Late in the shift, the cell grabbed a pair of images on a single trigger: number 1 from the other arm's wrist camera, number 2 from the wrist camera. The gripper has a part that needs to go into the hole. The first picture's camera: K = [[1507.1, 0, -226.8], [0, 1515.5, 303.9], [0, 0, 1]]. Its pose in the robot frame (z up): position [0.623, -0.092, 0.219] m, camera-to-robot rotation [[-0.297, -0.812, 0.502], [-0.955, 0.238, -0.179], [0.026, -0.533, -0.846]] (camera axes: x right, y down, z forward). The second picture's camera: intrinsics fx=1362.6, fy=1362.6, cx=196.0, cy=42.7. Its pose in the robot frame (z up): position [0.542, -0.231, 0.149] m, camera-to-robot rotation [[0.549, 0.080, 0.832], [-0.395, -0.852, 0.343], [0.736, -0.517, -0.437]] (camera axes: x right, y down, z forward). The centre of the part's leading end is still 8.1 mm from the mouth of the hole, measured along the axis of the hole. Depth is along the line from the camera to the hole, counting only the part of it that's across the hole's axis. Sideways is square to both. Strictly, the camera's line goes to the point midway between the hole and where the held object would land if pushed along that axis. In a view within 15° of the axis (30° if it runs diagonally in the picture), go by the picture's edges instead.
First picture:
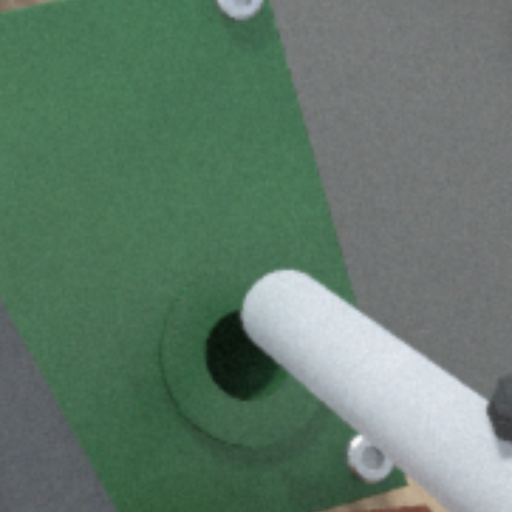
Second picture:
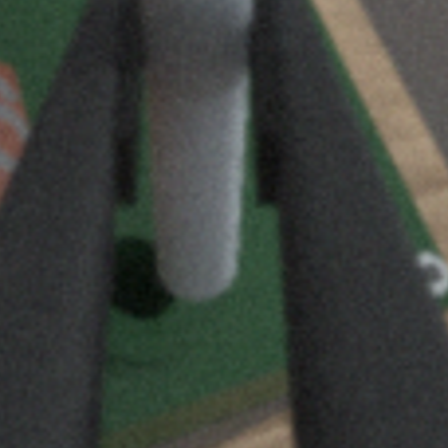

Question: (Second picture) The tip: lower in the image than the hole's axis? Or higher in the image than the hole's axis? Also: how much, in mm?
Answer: lower, 4.2 mm

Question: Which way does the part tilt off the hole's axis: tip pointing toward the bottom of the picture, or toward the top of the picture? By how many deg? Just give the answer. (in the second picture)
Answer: down, 18°

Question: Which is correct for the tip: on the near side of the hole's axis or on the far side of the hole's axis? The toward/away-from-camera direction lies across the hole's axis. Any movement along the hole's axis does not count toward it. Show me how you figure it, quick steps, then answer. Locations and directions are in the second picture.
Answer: The second picture: tip at (196, 263), hole at (138, 277)
The first picture: tip at (282, 310), hole at (248, 355)
Let g be the gap along the axis, d the offset away from the second picture's camera, and s the offset downward in the second picture
s ≈ 4.2 mm
In the second picture it looks 7.2 mm out along the axis: 0.52 g + 0.86 d - 0.02 s = 7.2
In the first picture it looks 5.4 mm out along the axis: 0.45 g - 0.43 d + 0.78 s = 5.4
Solving: g = 8.1 mm, d = 3.6 mm
=> far side

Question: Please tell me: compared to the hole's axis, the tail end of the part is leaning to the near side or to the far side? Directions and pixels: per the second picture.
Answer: near side

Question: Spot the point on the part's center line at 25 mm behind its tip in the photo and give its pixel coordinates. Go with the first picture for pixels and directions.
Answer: (365, 375)

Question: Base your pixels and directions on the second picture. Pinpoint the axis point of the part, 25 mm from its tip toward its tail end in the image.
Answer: (196, 181)

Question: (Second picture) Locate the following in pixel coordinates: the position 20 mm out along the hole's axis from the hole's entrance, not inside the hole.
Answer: (195, 222)

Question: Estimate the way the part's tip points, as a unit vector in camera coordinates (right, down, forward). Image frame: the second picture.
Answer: [0.00, 0.54, 0.84]

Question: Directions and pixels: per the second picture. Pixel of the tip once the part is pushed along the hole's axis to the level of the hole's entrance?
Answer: (173, 284)

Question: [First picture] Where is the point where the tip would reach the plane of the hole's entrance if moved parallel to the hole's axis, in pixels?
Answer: (254, 316)
